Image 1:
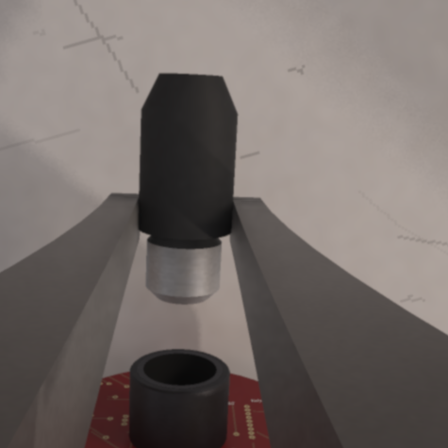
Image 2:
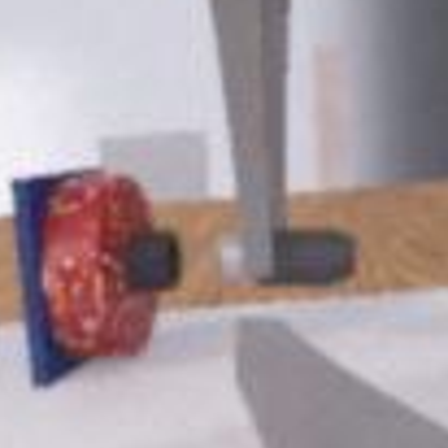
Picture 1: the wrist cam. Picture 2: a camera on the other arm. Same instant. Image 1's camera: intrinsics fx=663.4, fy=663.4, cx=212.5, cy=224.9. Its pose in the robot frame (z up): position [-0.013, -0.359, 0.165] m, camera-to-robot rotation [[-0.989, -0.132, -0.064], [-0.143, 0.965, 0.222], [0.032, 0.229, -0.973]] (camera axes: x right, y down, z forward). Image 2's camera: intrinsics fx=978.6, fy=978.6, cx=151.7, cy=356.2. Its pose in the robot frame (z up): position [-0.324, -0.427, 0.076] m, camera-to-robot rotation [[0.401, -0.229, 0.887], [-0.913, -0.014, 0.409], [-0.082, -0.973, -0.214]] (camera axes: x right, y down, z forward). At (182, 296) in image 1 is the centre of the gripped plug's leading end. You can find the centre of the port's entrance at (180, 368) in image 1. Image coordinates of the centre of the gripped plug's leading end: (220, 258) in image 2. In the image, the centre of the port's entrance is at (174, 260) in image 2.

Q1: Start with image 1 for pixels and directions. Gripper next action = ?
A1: It's lined up and straight, so push it straight in.
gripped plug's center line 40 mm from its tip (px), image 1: (190, 97)
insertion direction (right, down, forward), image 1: [-0.04, 0.97, 0.23]
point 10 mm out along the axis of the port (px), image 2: (202, 258)
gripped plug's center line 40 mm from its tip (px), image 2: (340, 257)
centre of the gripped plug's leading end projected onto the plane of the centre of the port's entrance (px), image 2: (174, 260)
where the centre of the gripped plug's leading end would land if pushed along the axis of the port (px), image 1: (180, 368)
